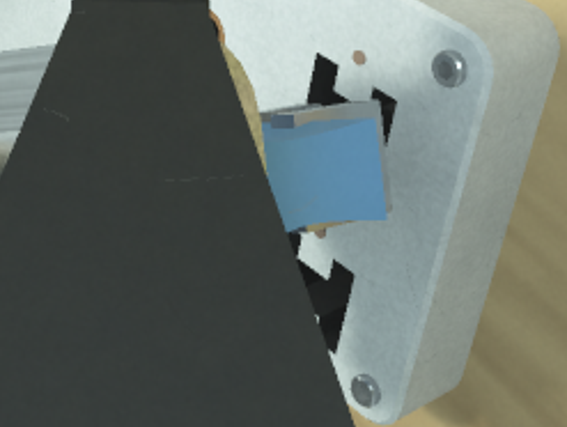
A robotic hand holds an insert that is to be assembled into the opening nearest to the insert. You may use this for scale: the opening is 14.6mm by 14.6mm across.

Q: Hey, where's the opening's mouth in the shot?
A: (345, 122)

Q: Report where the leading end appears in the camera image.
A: (345, 156)

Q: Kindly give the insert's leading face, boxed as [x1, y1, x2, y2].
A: [303, 102, 391, 208]

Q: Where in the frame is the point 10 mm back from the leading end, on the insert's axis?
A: (292, 167)

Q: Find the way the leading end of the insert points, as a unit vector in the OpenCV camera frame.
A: [0.78, -0.10, 0.61]

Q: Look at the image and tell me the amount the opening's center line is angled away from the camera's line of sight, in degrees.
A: 46.0°

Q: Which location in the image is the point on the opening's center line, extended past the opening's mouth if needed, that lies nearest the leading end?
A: (315, 133)

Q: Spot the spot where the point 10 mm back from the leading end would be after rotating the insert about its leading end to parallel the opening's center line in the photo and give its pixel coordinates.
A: (291, 177)

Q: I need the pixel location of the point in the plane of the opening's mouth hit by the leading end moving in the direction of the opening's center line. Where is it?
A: (375, 144)

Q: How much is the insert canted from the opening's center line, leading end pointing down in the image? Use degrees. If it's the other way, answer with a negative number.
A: +6.9

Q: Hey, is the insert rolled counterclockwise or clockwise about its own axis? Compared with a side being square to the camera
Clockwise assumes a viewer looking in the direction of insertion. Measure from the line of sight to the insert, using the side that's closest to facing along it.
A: Clockwise

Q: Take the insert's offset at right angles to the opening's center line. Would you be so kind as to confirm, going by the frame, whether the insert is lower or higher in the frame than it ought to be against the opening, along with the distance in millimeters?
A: Lower, 4.2 mm

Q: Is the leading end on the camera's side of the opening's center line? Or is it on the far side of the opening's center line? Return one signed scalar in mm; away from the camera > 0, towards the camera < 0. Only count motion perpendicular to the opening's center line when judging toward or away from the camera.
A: -3.7

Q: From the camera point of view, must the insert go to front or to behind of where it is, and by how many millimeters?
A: To behind, 3.7 mm

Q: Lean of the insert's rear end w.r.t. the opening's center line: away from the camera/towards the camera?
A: Towards

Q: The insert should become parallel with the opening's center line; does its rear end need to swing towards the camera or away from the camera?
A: Away

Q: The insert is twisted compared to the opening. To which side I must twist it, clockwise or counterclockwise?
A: Clockwise

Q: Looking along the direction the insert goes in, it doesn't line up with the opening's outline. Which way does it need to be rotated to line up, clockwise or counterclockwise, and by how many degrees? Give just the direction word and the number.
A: clockwise 30.6

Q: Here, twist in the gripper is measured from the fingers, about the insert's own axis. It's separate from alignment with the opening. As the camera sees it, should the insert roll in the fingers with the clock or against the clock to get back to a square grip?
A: with the clock

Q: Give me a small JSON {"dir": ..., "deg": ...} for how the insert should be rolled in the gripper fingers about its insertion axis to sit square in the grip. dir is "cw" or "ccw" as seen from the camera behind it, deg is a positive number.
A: {"dir": "cw", "deg": 31.1}
